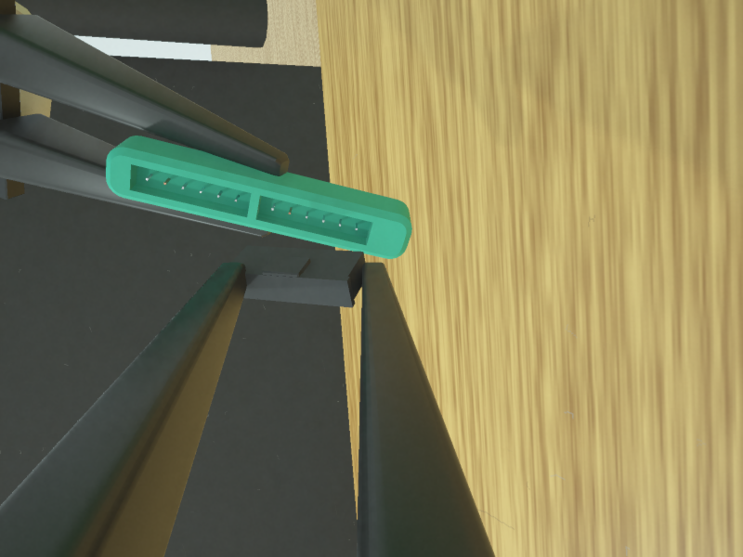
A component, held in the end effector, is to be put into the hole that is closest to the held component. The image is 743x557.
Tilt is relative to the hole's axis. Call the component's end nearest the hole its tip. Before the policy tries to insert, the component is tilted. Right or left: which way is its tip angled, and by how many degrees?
Right, 17 degrees
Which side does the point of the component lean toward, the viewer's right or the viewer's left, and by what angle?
The viewer's right, 17°
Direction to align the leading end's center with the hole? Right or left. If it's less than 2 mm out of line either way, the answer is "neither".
neither
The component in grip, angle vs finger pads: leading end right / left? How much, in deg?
19° right
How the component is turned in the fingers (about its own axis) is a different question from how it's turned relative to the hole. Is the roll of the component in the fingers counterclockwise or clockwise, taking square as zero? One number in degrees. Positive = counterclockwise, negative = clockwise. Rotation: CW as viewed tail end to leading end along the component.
+9
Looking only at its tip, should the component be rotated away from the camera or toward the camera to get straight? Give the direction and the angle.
Away from the camera, 11°
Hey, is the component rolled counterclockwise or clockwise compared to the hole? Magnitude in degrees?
23° counterclockwise
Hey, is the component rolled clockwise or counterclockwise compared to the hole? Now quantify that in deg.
23° counterclockwise
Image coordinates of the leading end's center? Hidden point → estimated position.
(306, 259)
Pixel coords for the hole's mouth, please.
(314, 221)
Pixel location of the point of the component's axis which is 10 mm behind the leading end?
(292, 278)
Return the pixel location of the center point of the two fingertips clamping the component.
(304, 273)
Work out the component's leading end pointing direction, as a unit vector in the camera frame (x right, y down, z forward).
[0.32, -0.57, 0.76]
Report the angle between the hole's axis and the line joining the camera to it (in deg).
24
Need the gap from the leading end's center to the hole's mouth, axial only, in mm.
29
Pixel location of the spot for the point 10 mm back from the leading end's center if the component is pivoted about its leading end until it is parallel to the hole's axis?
(303, 275)
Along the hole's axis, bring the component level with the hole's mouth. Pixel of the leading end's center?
(314, 221)
